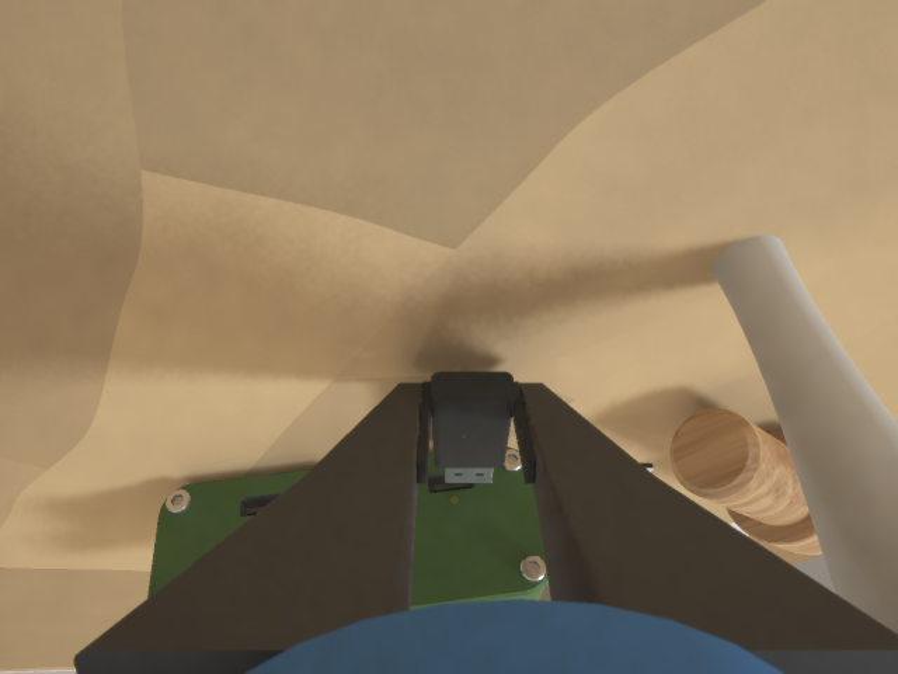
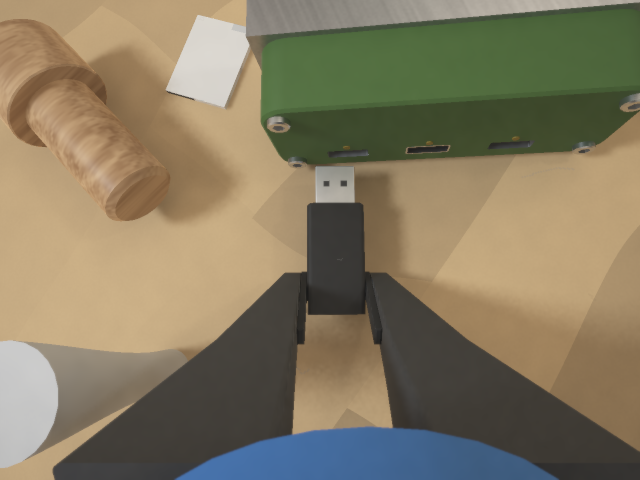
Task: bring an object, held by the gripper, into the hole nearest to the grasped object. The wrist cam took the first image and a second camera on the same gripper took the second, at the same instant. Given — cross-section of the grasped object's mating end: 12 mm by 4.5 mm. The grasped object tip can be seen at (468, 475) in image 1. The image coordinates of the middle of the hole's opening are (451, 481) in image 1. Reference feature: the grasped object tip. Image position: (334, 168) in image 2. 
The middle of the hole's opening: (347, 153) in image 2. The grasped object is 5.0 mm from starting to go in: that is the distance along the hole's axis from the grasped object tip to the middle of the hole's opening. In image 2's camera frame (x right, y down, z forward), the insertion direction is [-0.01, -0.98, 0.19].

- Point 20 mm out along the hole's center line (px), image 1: (451, 448)
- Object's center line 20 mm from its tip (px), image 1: (469, 441)
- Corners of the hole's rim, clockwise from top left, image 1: (427, 475), (473, 469), (476, 487), (429, 493)
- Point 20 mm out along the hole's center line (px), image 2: (349, 215)
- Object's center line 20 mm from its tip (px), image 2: (335, 230)
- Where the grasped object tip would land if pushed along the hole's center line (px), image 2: (334, 153)
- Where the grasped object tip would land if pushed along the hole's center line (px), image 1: (467, 482)

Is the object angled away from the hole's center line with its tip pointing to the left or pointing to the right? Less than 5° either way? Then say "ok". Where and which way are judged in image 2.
ok

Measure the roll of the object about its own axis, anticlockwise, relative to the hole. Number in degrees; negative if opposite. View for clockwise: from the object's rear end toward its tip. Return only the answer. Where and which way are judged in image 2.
-7

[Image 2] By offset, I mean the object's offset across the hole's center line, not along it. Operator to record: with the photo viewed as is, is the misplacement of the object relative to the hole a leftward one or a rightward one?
Leftward

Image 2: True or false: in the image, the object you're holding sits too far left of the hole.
True
